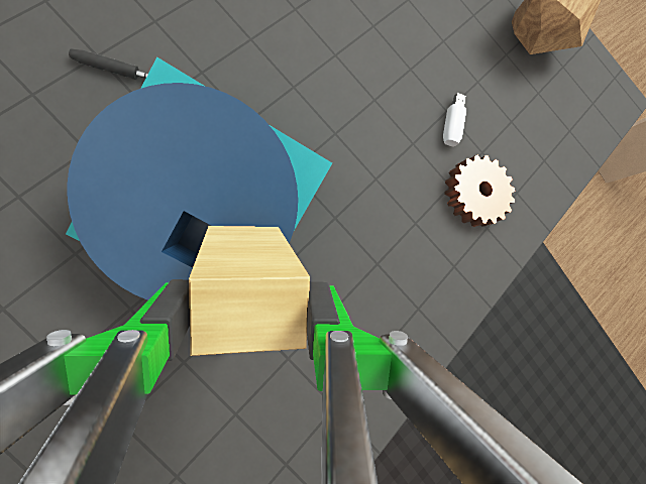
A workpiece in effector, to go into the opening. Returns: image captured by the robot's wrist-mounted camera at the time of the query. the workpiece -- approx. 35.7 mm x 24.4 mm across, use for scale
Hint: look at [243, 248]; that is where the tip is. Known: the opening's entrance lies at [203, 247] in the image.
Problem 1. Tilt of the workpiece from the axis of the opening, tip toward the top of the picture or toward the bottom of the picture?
up
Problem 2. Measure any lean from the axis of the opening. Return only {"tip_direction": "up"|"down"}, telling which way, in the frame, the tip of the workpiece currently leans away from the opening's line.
{"tip_direction": "up"}
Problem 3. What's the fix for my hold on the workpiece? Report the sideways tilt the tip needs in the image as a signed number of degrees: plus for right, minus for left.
7°
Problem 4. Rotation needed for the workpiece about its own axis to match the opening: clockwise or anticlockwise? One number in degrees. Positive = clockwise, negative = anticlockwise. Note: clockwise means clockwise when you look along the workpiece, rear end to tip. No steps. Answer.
27
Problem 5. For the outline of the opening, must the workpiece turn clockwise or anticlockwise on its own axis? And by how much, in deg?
27° clockwise
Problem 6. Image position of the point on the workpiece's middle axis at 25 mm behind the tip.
[245, 261]
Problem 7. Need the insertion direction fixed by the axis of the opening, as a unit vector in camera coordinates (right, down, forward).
[-0.11, -0.15, 0.98]
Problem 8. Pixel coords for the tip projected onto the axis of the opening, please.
[202, 248]
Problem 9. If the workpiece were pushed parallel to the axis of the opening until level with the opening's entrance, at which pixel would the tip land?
[244, 247]
